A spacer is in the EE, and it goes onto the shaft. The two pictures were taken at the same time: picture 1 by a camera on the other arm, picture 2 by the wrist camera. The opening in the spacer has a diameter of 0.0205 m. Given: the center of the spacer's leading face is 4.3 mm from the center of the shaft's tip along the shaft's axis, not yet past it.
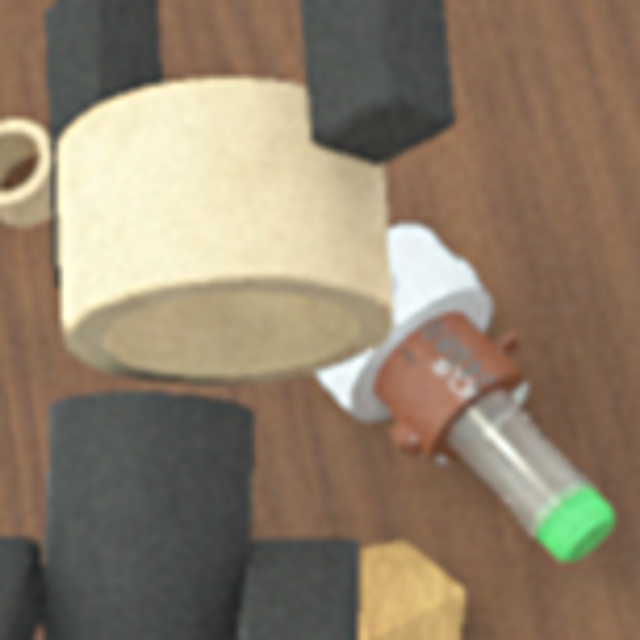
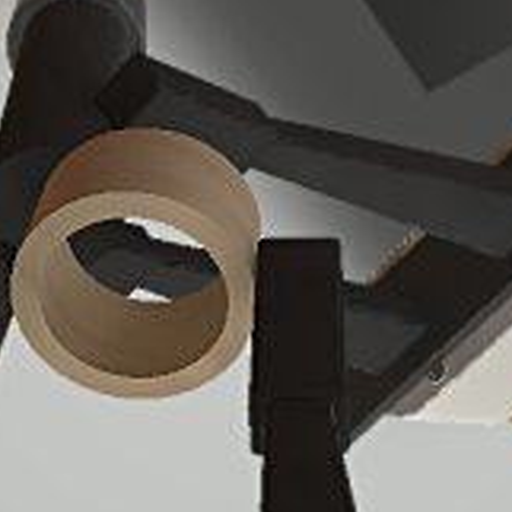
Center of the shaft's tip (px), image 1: (153, 411)
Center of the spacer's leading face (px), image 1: (232, 337)
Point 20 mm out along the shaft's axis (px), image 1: (158, 189)
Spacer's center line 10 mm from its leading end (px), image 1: (224, 222)
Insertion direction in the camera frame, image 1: [0.00, 0.99, -0.15]
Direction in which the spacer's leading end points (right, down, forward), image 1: [0.08, 0.97, -0.23]
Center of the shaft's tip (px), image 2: (52, 212)
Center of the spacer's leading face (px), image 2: (150, 228)
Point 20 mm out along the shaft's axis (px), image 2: (40, 300)
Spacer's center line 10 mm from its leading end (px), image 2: (140, 272)
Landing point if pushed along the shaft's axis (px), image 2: (150, 211)
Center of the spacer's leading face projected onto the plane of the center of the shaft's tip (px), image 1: (231, 390)
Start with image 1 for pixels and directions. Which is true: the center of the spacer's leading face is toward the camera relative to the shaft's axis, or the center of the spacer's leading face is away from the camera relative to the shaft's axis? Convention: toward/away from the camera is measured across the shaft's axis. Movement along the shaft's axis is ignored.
Toward
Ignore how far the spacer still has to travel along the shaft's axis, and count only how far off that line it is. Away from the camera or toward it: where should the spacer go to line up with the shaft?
Away from it
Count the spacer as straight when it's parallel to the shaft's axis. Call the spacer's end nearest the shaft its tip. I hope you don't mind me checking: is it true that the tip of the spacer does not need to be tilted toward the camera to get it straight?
Yes
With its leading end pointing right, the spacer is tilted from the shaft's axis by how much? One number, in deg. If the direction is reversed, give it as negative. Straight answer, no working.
4
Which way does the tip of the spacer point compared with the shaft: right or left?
Right
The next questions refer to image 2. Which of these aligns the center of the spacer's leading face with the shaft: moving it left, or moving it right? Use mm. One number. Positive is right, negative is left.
-11.7
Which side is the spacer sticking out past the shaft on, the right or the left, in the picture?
right
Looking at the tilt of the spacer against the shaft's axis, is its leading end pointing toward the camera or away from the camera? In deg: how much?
1° toward
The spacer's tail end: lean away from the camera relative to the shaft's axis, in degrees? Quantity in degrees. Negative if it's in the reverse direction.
1
